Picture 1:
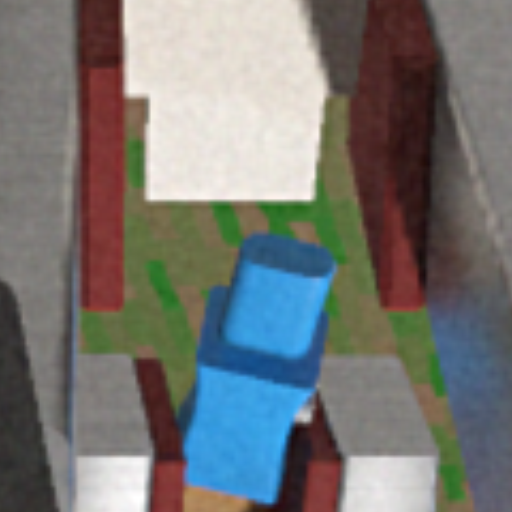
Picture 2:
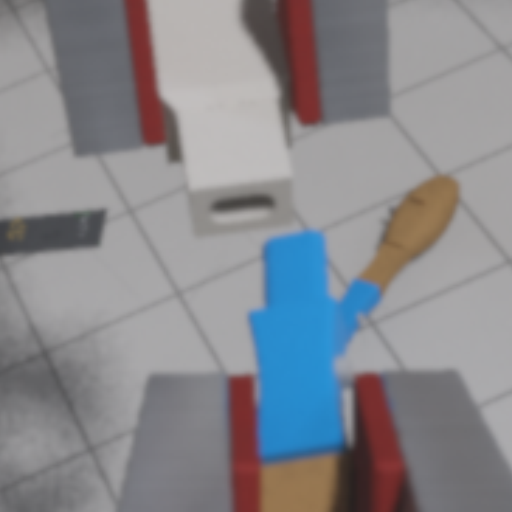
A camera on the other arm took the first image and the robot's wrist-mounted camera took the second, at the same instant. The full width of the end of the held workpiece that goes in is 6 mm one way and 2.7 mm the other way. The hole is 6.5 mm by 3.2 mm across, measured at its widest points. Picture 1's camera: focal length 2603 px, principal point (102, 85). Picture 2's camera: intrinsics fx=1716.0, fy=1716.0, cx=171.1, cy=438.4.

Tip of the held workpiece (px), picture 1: (288, 255)
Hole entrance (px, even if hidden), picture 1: (227, 154)
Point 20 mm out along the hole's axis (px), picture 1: (216, 329)
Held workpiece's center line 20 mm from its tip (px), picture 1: (240, 411)
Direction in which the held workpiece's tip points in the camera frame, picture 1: [0.11, -0.58, -0.81]
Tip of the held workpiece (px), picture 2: (293, 242)
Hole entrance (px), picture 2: (242, 208)
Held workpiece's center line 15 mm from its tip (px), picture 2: (300, 369)
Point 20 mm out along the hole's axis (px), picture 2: (270, 366)
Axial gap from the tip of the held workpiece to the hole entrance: 0.0076 m
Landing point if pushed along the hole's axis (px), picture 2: (282, 185)
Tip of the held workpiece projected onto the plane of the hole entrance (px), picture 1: (295, 185)
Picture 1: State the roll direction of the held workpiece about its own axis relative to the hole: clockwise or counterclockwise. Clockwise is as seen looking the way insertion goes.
Counterclockwise
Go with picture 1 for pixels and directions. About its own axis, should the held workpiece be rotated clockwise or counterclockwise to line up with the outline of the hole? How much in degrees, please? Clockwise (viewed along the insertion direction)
12 deg clockwise
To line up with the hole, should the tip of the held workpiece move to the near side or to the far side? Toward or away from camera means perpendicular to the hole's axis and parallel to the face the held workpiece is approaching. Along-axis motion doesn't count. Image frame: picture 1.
Far side
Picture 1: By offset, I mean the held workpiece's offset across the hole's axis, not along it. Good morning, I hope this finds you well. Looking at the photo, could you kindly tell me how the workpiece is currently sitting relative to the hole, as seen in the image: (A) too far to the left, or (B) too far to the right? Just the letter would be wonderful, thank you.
B
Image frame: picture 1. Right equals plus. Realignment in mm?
-4.2 mm
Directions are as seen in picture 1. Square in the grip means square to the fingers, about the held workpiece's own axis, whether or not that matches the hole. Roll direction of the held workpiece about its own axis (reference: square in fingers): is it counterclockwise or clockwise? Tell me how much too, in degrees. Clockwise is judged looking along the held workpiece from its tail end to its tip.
15 deg counterclockwise
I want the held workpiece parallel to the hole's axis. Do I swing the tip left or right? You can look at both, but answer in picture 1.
Left
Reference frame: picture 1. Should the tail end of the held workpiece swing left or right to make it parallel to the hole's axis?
Right
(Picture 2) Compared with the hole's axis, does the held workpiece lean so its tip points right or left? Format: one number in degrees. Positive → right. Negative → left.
+6
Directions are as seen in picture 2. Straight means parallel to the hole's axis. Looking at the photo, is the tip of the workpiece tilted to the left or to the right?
To the right.
